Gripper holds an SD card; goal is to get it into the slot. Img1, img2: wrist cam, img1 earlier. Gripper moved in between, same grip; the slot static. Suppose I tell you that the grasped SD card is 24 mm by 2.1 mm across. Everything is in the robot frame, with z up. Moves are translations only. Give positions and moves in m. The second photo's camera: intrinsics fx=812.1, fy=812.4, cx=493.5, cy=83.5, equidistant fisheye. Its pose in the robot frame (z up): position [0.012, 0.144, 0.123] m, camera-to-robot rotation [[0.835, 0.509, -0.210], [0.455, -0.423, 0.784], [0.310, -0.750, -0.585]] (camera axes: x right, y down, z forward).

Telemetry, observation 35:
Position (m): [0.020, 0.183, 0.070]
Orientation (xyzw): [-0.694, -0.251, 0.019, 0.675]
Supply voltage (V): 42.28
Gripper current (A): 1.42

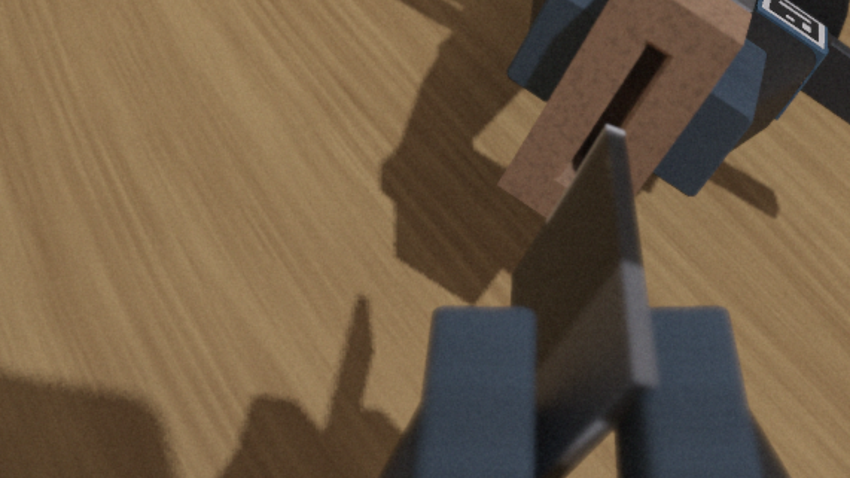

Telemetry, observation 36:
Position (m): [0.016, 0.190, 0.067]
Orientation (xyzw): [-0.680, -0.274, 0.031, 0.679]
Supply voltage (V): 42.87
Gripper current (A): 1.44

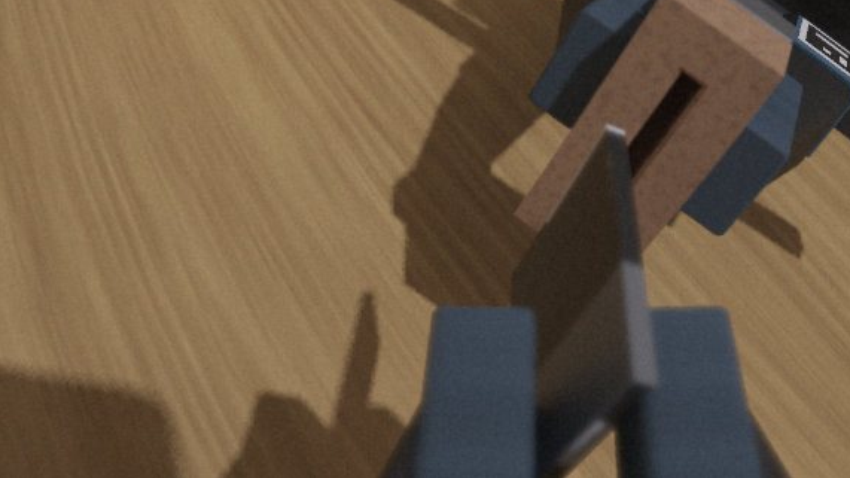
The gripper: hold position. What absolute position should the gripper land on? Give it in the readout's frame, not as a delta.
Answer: [0.016, 0.190, 0.067]
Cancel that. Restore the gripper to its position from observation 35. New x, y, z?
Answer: [0.020, 0.183, 0.070]
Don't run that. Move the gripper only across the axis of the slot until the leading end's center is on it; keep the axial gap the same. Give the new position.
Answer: [0.020, 0.190, 0.068]
